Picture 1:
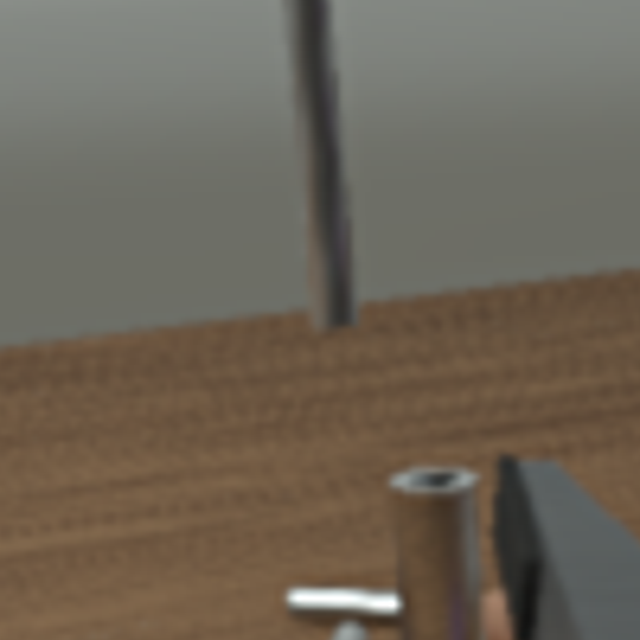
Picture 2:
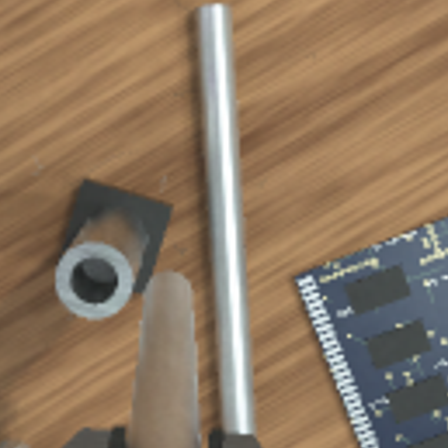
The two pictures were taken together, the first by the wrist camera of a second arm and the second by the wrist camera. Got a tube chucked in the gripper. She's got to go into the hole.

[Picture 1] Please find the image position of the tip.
(335, 324)
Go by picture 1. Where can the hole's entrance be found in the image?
(434, 479)
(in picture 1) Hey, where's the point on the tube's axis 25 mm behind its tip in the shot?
(322, 180)
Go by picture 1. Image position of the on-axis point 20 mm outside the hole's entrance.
(427, 367)
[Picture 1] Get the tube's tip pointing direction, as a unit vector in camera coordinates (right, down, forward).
[0.10, 0.98, 0.16]
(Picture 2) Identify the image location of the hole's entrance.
(94, 280)
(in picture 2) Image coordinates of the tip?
(168, 294)
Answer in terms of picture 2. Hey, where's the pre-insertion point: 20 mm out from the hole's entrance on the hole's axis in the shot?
(84, 299)
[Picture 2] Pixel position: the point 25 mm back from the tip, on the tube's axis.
(167, 323)
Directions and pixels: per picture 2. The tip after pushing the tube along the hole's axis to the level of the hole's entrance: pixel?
(173, 267)
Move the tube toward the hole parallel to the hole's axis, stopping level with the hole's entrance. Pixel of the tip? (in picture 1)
(345, 484)
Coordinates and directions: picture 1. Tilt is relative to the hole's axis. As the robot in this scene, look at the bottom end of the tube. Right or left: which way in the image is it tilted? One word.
right
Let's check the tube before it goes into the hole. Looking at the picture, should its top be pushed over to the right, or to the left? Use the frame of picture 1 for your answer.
Right
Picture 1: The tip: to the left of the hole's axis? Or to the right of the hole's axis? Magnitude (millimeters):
15 mm left
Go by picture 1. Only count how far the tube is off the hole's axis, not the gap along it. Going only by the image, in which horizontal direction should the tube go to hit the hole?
Rightward
